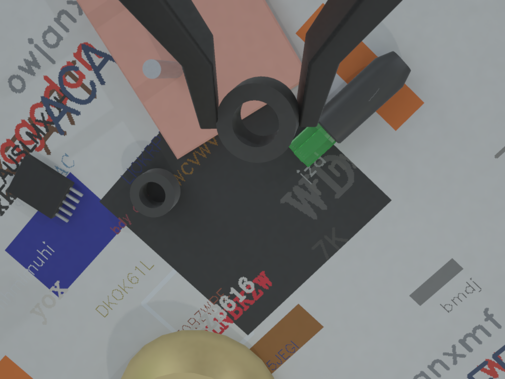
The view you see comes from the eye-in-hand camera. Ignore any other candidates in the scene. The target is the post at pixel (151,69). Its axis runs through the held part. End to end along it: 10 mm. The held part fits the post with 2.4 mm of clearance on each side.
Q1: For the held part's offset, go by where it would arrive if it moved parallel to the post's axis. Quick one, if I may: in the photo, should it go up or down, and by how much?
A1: Up, 11.5 mm

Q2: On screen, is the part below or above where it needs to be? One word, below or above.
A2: below

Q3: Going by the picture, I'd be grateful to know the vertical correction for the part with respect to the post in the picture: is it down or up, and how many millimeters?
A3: Up, 11.5 mm

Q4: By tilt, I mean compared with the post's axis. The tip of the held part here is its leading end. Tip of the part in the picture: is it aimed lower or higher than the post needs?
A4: higher

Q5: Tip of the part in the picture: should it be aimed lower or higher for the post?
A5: lower

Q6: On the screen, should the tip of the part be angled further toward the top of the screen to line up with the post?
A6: No

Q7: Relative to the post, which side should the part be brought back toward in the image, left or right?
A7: Left

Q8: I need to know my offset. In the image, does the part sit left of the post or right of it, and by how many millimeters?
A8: Right of it, 40.2 mm

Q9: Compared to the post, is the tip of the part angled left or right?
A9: Right.

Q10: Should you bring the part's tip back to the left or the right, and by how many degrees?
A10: The left, 5°
